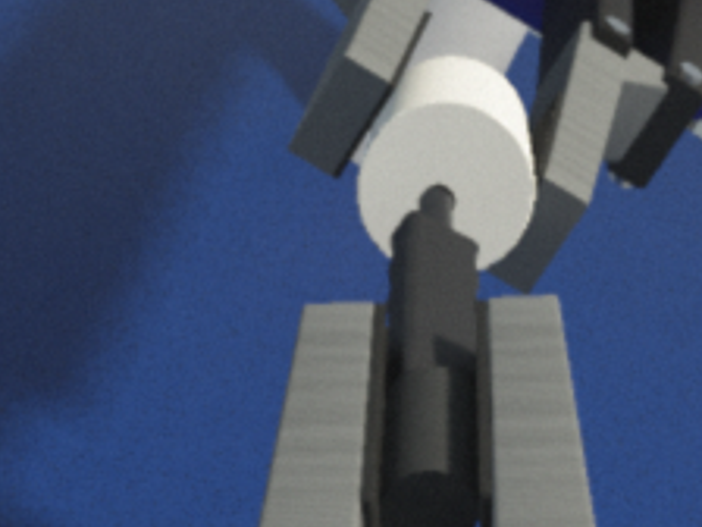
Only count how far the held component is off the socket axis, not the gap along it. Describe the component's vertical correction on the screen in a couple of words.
Move it down
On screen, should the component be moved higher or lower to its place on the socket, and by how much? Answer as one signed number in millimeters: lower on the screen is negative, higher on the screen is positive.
-3.8 mm
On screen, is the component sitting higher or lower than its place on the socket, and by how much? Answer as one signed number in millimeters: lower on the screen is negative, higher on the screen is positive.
+3.8 mm
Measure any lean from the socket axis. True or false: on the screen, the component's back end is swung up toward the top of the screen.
False
